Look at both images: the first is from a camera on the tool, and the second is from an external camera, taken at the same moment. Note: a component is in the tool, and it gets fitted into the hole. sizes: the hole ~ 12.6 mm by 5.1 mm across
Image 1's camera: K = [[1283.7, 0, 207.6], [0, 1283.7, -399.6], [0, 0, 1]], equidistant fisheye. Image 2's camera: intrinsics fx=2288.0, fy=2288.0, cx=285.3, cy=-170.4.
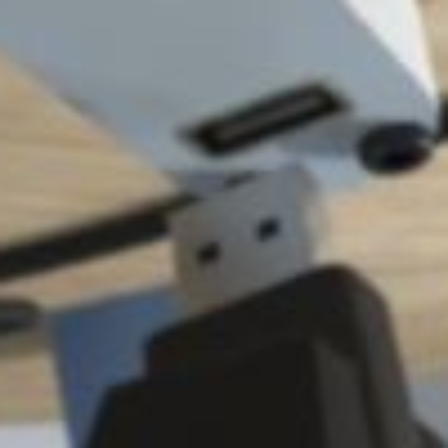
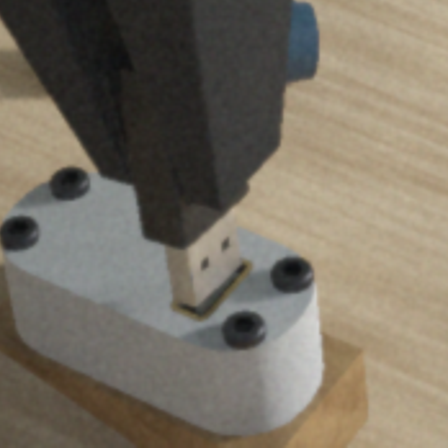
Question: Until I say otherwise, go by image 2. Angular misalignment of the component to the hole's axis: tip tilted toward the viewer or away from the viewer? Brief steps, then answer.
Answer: If it were straight, the component would be seen about 46° from end-on
It's seen about 55° from end-on
Its tail end leans 55 - 46 = 9° away from the viewer, so its tip points toward the viewer
Answer: toward
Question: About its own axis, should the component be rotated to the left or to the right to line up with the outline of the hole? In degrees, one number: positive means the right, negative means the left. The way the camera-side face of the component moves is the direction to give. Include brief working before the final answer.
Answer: Across its tip, its midline runs from [195, 278] to [220, 286]
Matched to the hole, that would run from [195, 278] to [220, 286]
So it's rolled about 0°
Answer: 0
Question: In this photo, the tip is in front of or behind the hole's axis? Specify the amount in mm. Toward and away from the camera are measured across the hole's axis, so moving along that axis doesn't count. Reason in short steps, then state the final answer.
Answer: Image 2: tip at [207, 282], hole at [212, 285]
Image 1: tip at [244, 198], hole at [265, 121]
Let g be the gap along the axis, d the offset away from image 2's camera, and s the offset to the right in image 2
s ≈ -0.6 mm
In image 2 it looks 0.6 mm out along the axis: 0.72 g + 0.7 d = 0.6
In image 1 it looks 6.2 mm out along the axis: 0.85 g - 0.47 d + 0.22 s = 6.2
Solving: g = 5.1 mm, d = -4.3 mm
Answer: 4.3 mm in front
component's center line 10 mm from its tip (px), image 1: [259, 298]
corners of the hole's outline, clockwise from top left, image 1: [182, 133], [320, 82], [347, 109], [213, 157]
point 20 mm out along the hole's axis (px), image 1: [291, 345]
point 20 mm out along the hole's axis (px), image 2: [199, 187]
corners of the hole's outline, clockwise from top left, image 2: [221, 254], [249, 265], [202, 318], [174, 306]
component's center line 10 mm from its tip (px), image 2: [198, 226]
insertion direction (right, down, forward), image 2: [0.07, 0.83, 0.55]
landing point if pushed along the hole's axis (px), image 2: [211, 306]
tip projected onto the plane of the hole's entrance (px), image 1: [239, 147]
